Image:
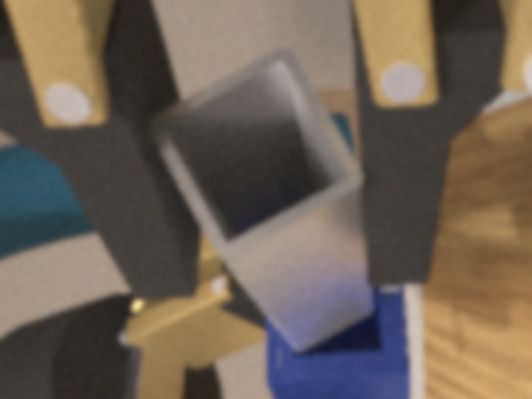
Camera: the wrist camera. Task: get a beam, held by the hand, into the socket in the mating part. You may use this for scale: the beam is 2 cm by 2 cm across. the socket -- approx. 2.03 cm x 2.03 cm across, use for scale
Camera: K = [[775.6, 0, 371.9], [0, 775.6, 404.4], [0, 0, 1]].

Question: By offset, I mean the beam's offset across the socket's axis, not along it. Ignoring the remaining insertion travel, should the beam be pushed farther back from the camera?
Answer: No.

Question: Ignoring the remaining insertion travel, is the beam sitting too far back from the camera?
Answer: Yes.

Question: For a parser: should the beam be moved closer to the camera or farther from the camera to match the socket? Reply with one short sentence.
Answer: It should be moved closer to the camera.

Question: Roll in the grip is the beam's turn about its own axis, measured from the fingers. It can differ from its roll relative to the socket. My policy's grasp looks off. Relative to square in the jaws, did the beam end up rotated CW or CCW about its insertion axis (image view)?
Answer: CCW

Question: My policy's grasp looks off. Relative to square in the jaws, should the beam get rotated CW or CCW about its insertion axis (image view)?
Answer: CW

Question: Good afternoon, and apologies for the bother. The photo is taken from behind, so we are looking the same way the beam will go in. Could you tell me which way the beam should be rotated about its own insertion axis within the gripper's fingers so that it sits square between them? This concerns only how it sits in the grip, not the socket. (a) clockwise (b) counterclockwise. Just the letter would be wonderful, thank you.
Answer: a

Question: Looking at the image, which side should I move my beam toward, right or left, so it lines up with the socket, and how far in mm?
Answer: Right, 4 mm

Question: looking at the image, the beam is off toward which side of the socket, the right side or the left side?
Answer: the left side

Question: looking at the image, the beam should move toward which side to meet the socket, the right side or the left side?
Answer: the right side

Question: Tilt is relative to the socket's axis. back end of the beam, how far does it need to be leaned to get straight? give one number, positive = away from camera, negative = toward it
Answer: +15°

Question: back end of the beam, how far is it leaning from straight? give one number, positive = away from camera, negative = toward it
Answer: -15°

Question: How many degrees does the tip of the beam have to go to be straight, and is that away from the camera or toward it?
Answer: 15°, toward the camera

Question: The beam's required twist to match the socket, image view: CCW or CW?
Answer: CW
